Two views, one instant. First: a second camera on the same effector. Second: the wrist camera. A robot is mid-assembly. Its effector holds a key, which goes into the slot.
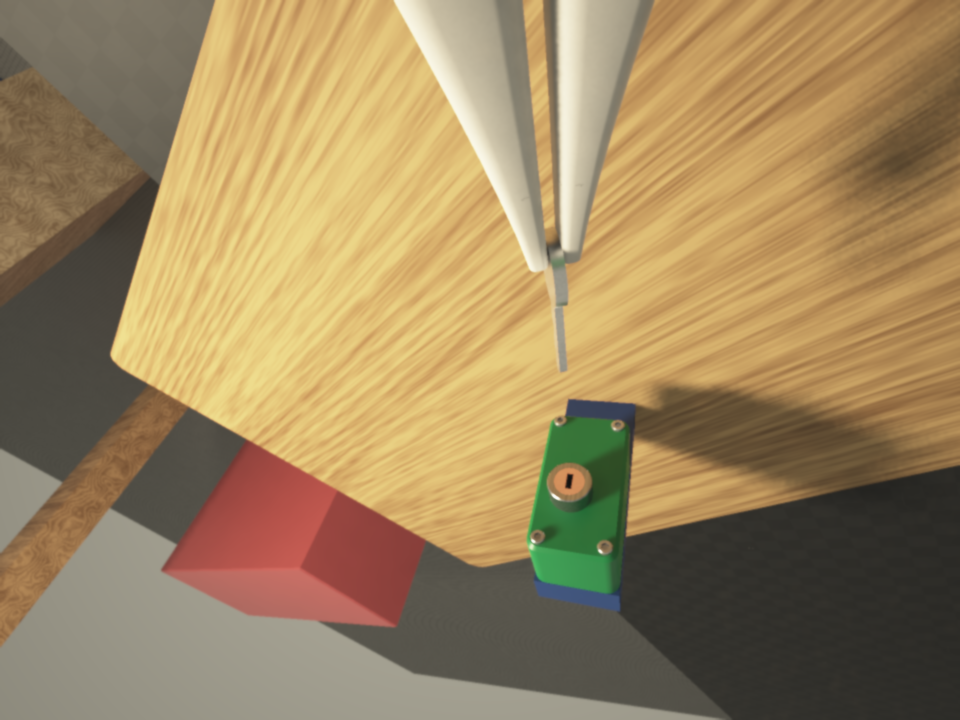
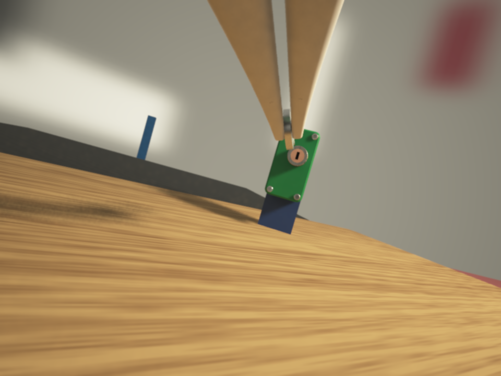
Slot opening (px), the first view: (569, 481)
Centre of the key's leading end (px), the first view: (562, 369)
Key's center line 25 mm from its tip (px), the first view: (557, 314)
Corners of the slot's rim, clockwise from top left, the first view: (567, 473), (573, 474), (571, 489), (564, 488)
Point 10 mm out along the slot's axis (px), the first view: (567, 469)
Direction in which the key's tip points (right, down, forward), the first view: [0.16, 0.70, 0.70]
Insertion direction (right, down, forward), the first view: [0.20, 0.69, 0.70]
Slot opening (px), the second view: (297, 155)
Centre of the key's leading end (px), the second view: (292, 142)
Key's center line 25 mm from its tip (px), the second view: (290, 135)
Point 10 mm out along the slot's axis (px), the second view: (297, 154)
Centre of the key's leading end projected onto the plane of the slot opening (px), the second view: (293, 154)
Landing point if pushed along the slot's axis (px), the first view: (577, 482)

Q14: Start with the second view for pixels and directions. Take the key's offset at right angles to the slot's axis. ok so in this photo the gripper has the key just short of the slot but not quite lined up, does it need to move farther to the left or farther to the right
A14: farther to the right

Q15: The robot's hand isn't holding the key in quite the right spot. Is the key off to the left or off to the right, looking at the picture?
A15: It's off to the left.

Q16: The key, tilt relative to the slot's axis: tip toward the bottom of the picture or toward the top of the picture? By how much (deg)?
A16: 0°

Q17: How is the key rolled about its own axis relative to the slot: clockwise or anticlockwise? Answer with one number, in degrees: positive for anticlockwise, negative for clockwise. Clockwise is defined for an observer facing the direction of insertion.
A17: 21

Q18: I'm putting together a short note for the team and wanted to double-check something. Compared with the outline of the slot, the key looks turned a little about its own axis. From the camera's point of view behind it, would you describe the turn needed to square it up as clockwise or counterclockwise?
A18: Clockwise

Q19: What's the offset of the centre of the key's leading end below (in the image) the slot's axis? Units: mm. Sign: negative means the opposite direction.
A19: -1.0

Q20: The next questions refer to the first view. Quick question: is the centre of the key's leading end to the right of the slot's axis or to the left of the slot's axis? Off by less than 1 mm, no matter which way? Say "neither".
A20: Right
